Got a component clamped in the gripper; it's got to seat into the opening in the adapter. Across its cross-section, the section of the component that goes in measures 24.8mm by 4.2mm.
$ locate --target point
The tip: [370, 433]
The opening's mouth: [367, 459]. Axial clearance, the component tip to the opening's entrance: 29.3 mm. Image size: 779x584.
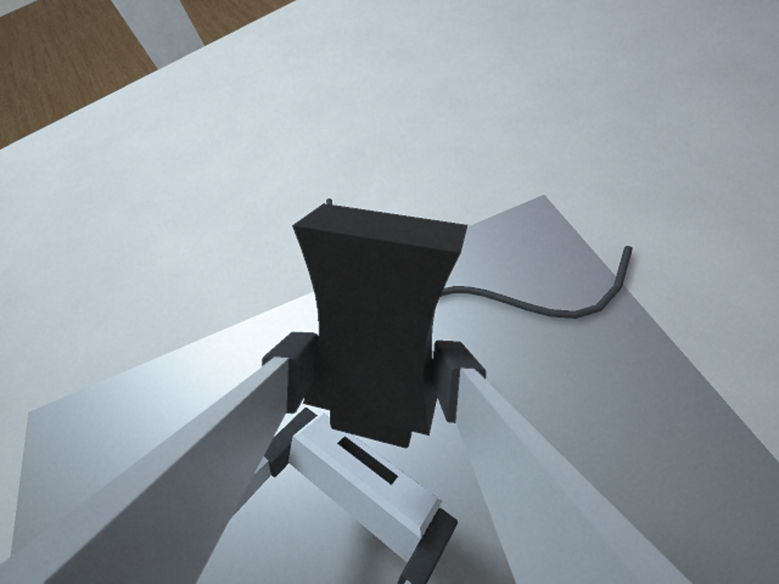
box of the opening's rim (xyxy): [336, 435, 398, 485]
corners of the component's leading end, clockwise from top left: [336, 419], [409, 438], [406, 448], [332, 429]
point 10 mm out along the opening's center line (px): [372, 441]
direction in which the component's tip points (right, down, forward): [-0.07, 0.87, 0.50]
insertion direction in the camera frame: [-0.24, 0.84, 0.48]
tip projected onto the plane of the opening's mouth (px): [352, 490]
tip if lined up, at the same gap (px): [385, 404]
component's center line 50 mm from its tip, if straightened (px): [414, 297]

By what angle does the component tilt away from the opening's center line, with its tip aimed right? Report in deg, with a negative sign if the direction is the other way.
9.6

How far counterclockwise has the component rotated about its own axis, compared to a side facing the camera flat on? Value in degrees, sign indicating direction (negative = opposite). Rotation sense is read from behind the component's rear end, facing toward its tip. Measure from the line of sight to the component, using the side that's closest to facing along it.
-13.9

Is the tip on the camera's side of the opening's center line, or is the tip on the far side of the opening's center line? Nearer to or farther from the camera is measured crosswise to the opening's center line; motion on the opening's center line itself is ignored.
camera's side

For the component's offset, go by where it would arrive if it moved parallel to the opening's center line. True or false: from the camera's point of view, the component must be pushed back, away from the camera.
True

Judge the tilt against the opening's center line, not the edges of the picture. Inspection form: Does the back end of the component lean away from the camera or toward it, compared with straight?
The back end leans 2.4° toward the camera.

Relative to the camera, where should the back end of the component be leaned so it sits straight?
Away from the camera

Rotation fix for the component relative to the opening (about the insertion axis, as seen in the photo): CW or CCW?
CW

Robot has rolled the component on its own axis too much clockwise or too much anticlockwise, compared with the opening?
anticlockwise

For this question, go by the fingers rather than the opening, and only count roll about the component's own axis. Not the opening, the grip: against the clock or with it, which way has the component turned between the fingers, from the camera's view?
with

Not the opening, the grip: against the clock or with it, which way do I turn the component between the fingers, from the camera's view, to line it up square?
against
